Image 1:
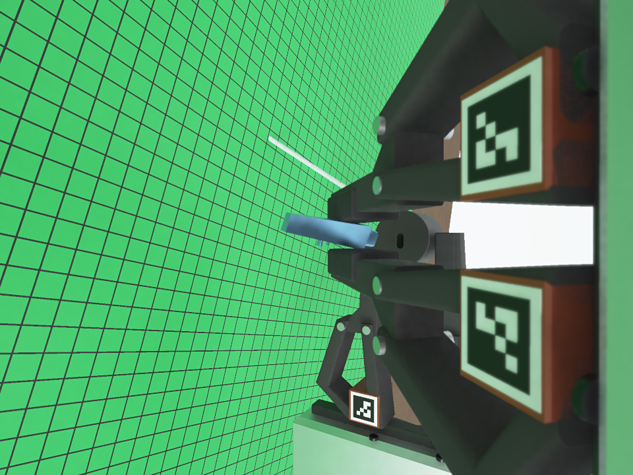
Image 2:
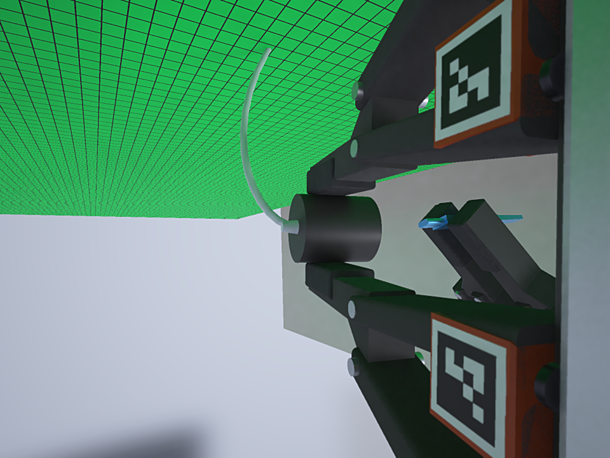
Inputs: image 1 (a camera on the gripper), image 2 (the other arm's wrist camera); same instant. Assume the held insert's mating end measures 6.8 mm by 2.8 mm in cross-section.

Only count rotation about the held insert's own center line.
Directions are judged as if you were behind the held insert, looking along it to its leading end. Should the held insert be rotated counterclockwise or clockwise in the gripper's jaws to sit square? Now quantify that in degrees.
Counterclockwise, 19°
